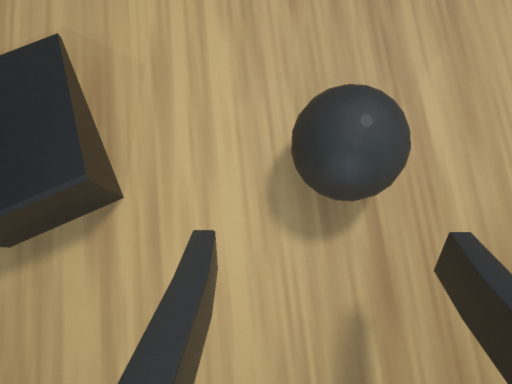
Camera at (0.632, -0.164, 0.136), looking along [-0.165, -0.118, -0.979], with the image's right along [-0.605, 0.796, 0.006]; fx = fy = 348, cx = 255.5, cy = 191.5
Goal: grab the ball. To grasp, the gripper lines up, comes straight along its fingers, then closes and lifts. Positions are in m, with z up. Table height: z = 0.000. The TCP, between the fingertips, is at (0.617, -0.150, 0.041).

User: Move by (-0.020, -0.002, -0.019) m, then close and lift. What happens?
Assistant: It slips out as the fingers close.

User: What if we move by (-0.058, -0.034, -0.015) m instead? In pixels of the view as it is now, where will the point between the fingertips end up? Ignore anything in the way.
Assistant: (333, 58)

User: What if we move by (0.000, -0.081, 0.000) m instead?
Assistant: (102, 82)
